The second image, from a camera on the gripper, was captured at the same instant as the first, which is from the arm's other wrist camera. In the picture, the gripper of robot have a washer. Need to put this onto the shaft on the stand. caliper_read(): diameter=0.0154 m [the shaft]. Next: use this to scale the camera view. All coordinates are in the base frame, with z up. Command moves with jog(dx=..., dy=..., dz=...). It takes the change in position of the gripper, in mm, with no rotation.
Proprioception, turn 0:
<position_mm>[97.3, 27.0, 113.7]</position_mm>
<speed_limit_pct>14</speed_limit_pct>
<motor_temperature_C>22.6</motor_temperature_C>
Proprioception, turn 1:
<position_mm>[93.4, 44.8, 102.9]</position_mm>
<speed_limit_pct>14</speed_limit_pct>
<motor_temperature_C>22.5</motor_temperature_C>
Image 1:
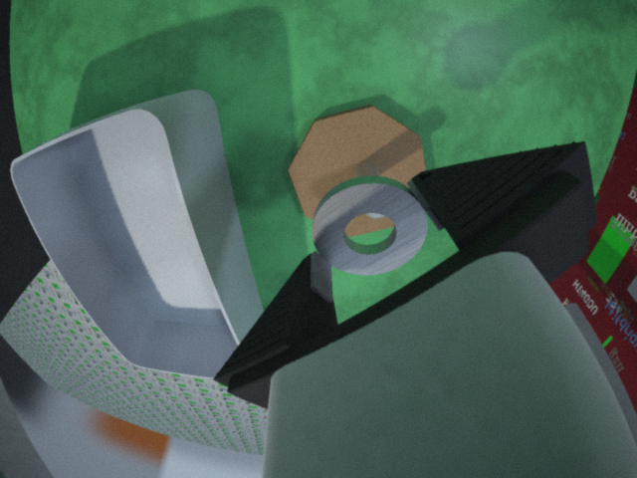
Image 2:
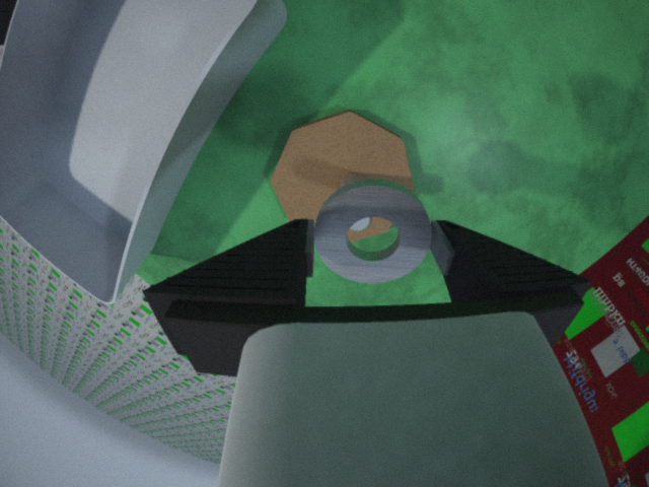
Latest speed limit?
14%
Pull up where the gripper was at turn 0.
[97.3, 27.0, 113.7]
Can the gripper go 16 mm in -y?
jog(dx=0.0, dy=-16.0, dz=0.0)
